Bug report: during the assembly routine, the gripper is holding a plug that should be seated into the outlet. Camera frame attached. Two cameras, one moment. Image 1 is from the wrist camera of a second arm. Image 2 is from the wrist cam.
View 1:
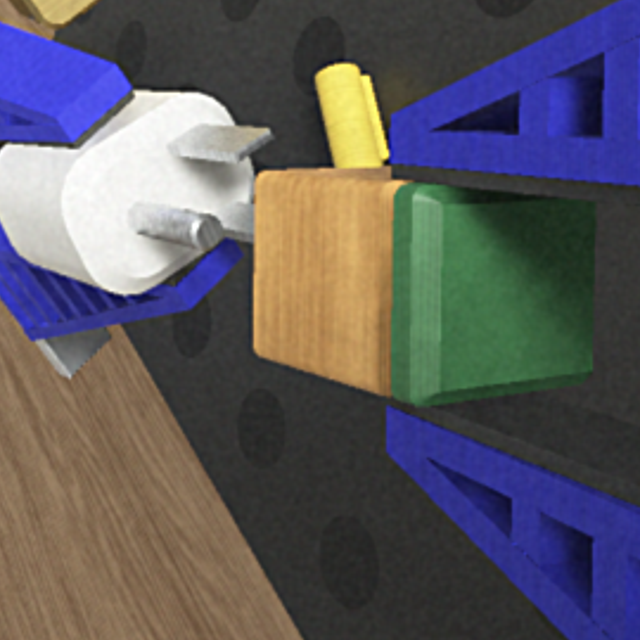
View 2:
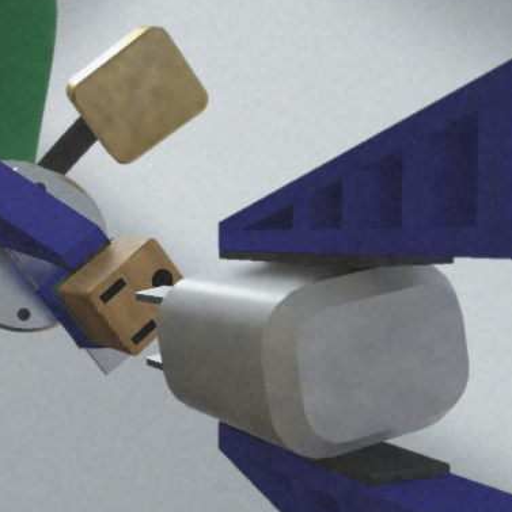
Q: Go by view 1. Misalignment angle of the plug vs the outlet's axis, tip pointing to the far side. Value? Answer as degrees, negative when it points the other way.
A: -0.9
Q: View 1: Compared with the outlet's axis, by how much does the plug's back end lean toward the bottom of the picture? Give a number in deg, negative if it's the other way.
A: -1.7
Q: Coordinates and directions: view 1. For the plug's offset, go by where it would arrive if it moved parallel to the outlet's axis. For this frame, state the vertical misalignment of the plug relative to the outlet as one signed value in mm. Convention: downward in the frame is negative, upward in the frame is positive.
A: +4 mm
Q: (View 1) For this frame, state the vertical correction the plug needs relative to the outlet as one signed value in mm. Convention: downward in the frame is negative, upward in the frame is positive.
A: -4 mm
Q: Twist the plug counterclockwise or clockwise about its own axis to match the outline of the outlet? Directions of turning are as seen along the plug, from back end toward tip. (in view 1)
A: Counterclockwise
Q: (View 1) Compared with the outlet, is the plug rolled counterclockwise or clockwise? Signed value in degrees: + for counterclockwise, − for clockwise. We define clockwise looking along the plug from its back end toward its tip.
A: -28.2
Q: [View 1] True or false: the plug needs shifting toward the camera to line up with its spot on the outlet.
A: True
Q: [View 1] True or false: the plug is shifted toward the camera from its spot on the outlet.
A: False
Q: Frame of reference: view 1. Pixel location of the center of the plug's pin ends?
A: (244, 209)
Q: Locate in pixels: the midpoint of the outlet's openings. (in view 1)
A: (336, 258)
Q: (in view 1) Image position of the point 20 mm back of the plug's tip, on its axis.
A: (162, 193)
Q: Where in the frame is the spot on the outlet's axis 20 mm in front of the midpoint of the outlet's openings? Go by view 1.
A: (224, 238)
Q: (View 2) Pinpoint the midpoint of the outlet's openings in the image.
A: (144, 297)
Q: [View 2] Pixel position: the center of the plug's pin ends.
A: (178, 319)
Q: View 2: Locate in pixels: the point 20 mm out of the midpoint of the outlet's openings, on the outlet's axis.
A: (194, 305)
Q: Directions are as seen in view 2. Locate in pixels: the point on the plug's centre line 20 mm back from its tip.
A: (242, 332)
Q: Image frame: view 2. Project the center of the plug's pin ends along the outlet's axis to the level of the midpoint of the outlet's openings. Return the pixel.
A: (117, 306)
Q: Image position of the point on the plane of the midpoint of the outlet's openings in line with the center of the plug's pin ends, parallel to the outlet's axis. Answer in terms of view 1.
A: (385, 228)
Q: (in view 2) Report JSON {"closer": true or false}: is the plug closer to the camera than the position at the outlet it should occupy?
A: {"closer": true}
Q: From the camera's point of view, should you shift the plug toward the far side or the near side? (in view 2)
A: The far side
